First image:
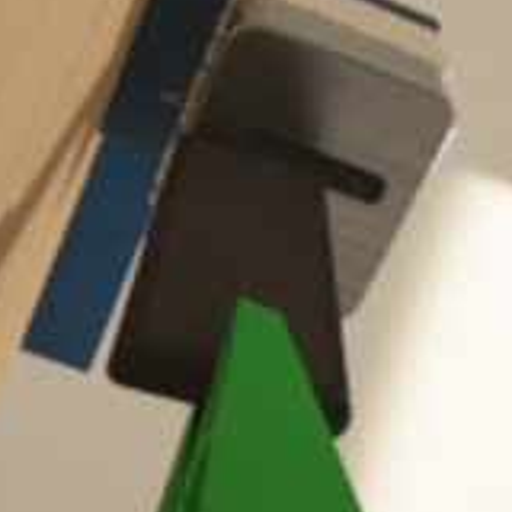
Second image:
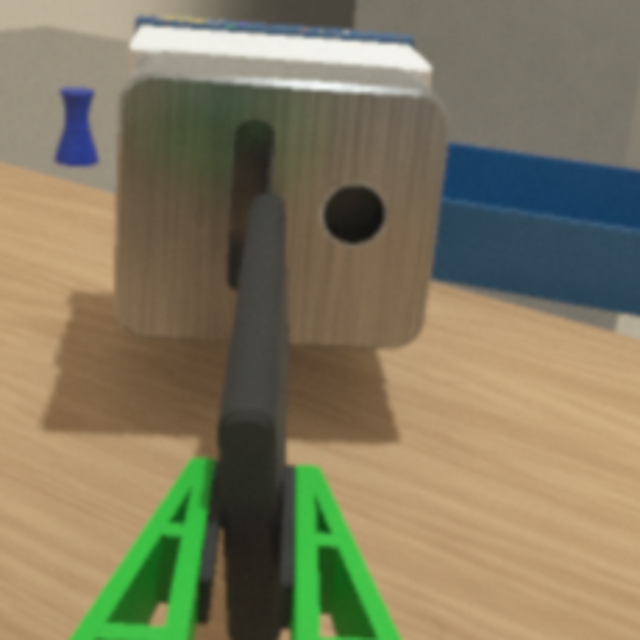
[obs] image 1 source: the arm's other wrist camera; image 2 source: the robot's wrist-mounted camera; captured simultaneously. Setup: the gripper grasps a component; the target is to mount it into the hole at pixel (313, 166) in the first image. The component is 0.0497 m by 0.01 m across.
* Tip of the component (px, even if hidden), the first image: (249, 163)
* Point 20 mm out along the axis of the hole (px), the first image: (314, 193)
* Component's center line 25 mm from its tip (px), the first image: (247, 192)
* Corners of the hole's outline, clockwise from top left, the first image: (247, 122), (392, 179), (377, 208), (233, 152)
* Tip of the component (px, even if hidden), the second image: (270, 275)
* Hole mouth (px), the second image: (250, 208)
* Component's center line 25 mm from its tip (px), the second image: (267, 308)
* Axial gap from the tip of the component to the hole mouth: 0.5 mm
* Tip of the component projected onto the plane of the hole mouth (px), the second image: (270, 274)
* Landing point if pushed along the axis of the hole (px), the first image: (249, 162)
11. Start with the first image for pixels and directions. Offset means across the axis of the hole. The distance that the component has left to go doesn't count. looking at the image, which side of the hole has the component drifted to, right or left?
left
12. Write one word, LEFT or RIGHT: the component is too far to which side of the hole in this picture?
LEFT
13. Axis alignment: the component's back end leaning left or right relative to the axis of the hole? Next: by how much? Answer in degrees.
1° right
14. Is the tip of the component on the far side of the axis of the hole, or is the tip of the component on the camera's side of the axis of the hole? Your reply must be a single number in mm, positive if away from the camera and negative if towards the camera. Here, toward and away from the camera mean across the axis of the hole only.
-0.6
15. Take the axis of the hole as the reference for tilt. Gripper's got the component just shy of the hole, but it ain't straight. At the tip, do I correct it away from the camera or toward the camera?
Toward
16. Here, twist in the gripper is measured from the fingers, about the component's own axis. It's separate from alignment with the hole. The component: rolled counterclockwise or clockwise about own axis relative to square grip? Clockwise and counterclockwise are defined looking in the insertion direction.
Counterclockwise
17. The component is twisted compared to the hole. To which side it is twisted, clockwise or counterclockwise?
Counterclockwise
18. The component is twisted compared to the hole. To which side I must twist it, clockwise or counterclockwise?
Clockwise
